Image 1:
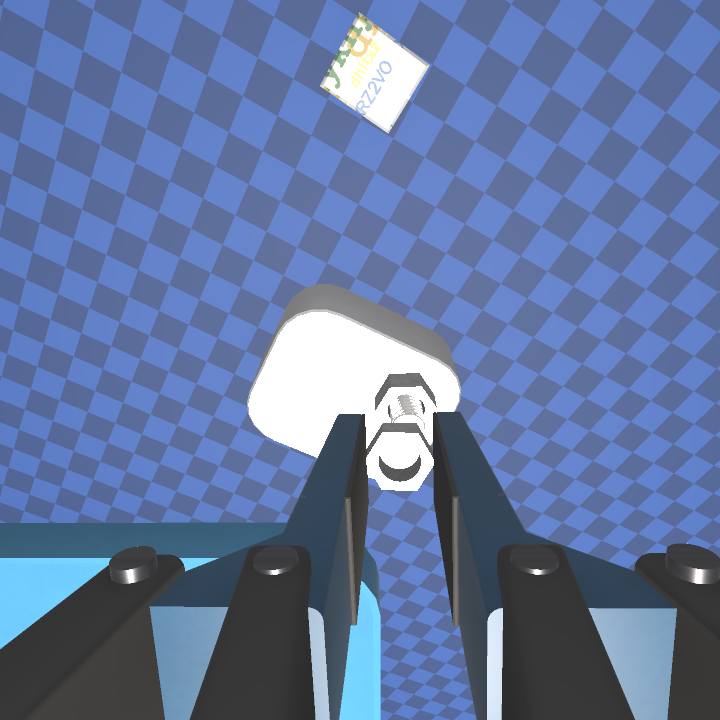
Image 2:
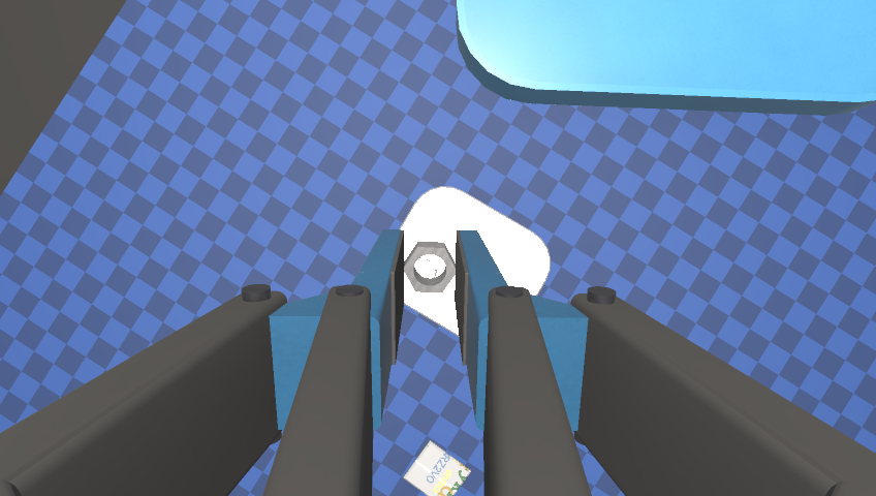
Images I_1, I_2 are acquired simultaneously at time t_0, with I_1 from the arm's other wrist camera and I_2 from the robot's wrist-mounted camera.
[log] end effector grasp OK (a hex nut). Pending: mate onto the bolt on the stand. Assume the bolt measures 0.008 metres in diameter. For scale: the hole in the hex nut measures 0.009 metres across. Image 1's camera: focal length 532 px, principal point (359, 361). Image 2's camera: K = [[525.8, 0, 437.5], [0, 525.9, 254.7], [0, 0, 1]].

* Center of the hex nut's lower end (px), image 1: (399, 449)
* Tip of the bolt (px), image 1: (408, 428)
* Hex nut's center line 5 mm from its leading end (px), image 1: (399, 458)
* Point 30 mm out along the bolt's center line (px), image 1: (418, 527)
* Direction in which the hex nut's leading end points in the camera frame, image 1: [0.06, -0.20, 0.98]
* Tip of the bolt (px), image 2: (422, 271)
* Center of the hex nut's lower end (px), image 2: (430, 263)
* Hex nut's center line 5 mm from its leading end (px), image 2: (430, 268)
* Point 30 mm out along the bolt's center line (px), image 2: (417, 272)
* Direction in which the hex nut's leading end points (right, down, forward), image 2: [-0.01, -0.27, 0.96]
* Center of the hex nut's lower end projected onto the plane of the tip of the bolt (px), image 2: (430, 263)
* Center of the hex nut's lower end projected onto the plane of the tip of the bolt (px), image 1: (398, 437)
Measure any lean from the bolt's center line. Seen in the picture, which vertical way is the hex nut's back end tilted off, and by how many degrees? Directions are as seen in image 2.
Down, 17°
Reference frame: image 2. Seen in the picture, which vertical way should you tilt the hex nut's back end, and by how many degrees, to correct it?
Up, 17°
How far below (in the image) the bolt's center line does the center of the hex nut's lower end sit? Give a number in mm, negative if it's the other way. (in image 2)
-2
